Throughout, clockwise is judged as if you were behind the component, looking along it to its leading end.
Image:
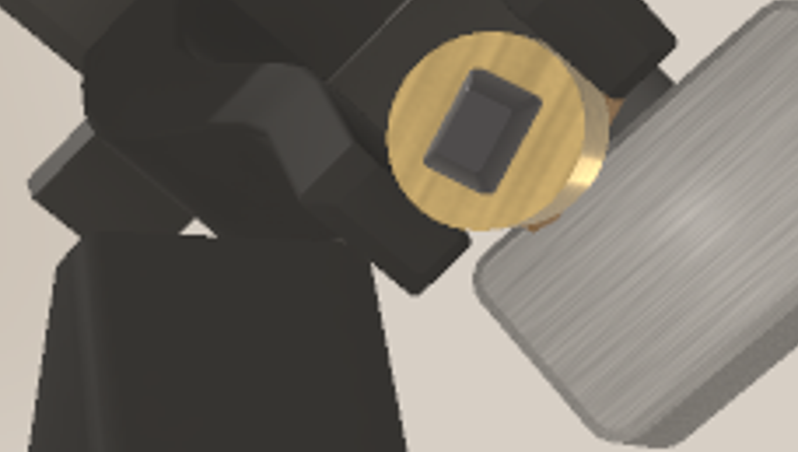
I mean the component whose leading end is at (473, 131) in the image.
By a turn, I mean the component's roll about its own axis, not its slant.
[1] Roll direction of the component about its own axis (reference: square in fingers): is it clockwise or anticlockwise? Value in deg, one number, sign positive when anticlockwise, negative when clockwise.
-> -18

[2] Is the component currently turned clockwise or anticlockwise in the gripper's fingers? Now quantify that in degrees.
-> clockwise, 18 degrees
